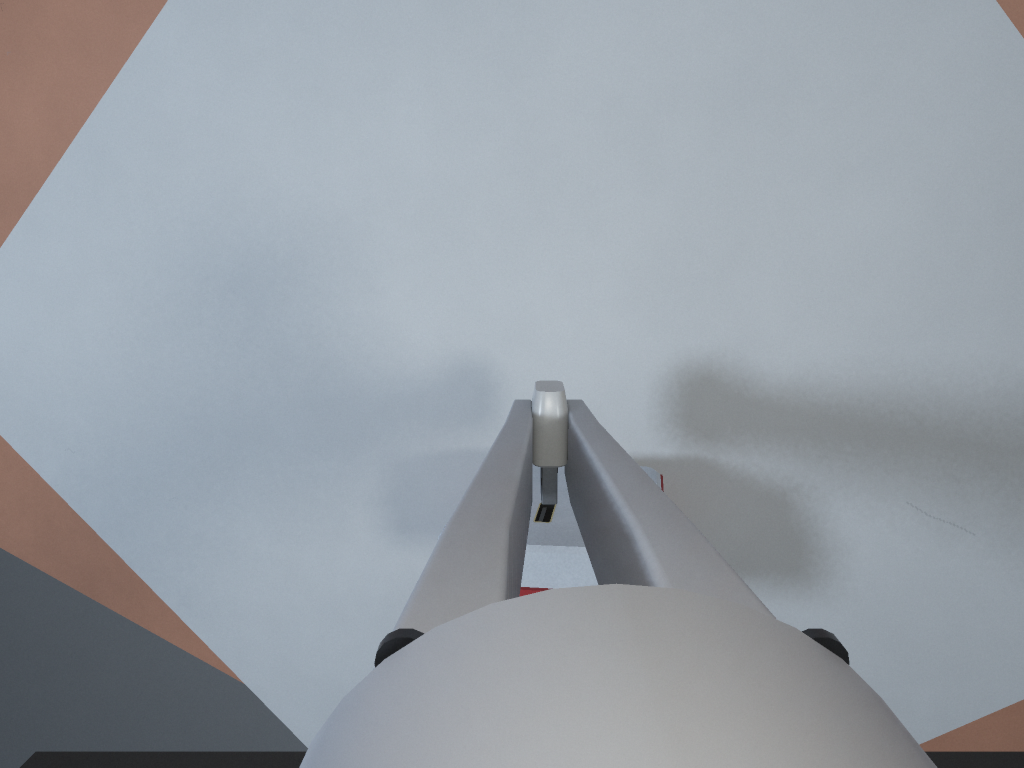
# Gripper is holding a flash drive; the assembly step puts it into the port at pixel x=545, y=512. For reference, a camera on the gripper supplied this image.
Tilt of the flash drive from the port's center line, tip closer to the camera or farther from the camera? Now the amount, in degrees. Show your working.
If it were straight, the flash drive would be seen about 64° from end-on
It's seen about 67° from end-on
Its back end leans 67 - 64 = 3° farther from the camera, so its tip points closer to the camera
Answer: 3 deg closer
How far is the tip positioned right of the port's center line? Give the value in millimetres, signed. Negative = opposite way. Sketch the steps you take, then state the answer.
Tip at (548, 496), port at (545, 512)
Gap along the axis ≈ 12.8 mm
Pushed straight in, it lands at (551, 535)
Its miss has a component of 4.4 px right
Scale that way ≈ 3.24 px/mm
Offset = 4.4 / 3.24 = 1.4 mm
Answer: +1.4
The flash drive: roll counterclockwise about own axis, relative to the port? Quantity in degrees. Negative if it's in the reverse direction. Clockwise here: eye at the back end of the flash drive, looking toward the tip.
+11
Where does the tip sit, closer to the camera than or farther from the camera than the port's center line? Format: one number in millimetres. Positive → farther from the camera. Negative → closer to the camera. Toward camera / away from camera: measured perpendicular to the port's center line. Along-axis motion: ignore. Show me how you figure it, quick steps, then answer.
Tip at (548, 496), port at (545, 512)
Gap along the axis ≈ 12.8 mm
Pushed straight in, it lands at (551, 535)
Its miss has a component of 23.2 px closer to the camera
Scale that way ≈ 1.6 px/mm
Offset = 23.2 / 1.6 = 14.5 mm
Answer: -14.5
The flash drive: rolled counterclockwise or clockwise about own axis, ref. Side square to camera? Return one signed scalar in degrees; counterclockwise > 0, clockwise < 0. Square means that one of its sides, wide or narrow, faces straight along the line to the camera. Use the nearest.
+2
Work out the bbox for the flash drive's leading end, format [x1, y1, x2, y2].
[540, 488, 557, 504]
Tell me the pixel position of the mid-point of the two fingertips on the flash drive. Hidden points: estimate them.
(548, 437)
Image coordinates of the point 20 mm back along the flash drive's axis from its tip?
(549, 430)
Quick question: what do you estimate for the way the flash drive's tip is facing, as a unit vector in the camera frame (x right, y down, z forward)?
[0.00, 0.98, 0.21]
